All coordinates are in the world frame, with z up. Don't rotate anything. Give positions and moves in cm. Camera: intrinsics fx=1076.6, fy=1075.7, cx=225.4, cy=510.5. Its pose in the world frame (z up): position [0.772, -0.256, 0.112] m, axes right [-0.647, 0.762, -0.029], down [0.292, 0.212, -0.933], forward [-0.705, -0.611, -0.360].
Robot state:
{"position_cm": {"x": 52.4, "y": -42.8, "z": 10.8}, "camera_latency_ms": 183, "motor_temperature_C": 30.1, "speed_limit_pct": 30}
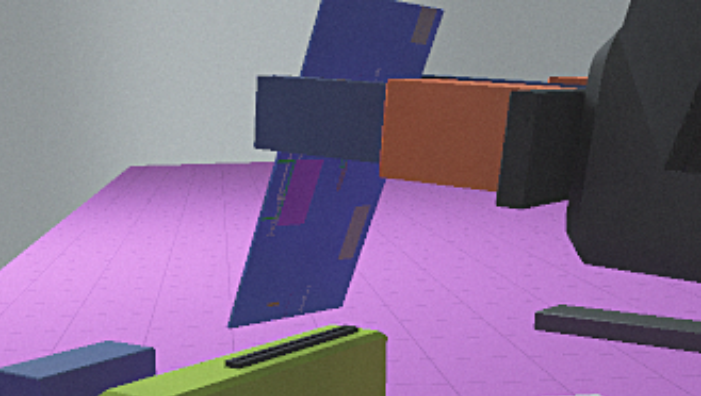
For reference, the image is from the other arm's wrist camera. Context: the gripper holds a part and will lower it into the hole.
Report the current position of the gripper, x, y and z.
{"x": 52.4, "y": -42.8, "z": 10.8}
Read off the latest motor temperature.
30.1 C
